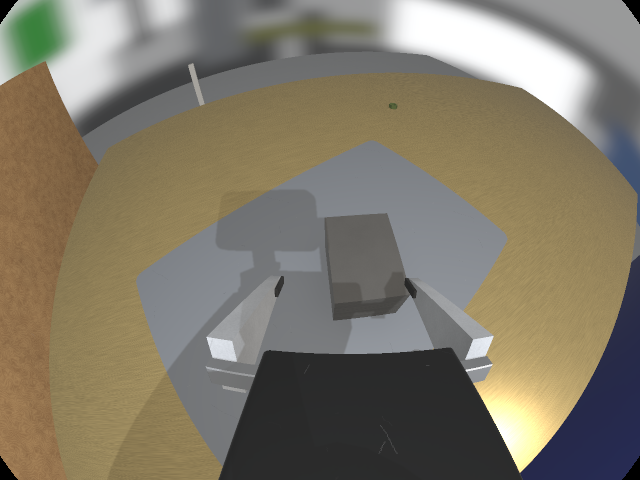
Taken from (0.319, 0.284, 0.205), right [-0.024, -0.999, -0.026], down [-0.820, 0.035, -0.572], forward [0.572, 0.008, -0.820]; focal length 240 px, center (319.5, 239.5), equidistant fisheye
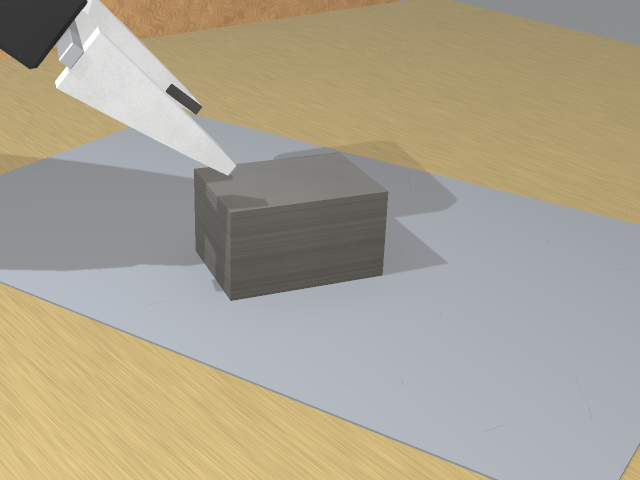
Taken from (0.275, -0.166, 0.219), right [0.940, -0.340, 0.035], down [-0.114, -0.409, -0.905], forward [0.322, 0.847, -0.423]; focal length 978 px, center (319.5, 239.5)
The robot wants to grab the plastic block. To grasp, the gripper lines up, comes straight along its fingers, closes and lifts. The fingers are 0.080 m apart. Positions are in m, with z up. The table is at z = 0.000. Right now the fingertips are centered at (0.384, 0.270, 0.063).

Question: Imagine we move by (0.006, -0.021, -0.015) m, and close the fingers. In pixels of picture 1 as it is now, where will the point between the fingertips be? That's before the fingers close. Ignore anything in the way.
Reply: (372, 281)

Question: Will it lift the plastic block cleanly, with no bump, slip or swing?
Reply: No.
